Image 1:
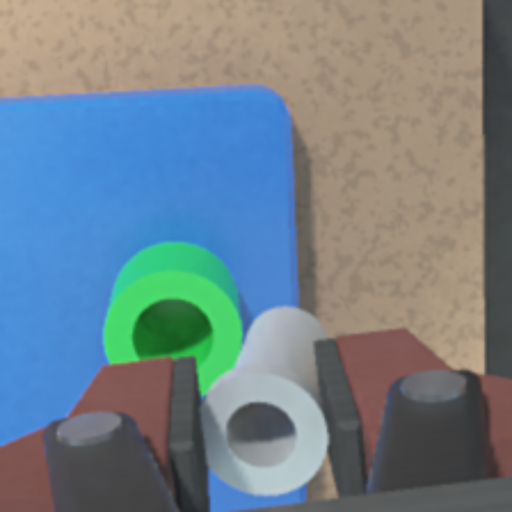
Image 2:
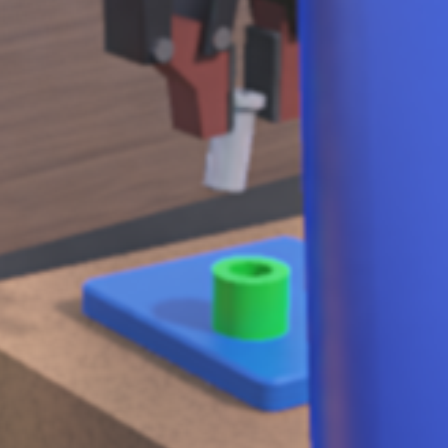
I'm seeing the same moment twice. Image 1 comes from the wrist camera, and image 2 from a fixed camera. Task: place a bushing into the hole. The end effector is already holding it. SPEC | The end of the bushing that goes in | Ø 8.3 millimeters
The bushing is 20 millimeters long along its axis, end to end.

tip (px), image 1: (287, 345)
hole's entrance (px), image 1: (172, 337)
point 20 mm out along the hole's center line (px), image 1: (168, 403)
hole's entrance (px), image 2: (250, 269)
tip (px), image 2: (223, 186)
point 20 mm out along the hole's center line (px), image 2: (252, 180)
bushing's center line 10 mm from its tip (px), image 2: (230, 139)
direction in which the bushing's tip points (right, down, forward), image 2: [-0.13, 0.98, 0.12]
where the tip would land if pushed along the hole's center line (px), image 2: (222, 289)
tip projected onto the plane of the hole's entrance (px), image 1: (274, 279)

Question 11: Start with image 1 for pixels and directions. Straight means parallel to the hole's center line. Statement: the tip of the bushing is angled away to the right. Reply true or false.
true

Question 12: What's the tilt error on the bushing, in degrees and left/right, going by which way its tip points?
10.6° right

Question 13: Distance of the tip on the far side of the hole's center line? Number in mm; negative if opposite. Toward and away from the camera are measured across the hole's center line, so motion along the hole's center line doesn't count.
-6.5

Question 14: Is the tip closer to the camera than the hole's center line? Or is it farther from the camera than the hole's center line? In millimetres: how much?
6.5 mm closer

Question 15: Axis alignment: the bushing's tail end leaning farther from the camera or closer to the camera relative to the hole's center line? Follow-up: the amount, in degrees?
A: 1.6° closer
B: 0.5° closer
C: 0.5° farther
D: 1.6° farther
D

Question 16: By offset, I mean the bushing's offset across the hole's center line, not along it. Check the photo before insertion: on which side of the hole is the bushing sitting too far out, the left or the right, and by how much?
The right, 12.5 mm

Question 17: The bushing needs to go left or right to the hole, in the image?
Left

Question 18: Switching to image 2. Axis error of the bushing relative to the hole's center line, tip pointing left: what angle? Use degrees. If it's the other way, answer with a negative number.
7.5

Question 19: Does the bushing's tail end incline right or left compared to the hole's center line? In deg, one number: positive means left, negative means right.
-7.5

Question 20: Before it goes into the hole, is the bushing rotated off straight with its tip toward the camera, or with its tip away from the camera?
It's rotated with its tip toward the camera.

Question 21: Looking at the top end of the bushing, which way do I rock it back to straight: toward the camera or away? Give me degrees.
Toward the camera, 7.7°

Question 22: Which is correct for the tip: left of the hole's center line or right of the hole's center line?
left

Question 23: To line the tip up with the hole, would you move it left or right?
right
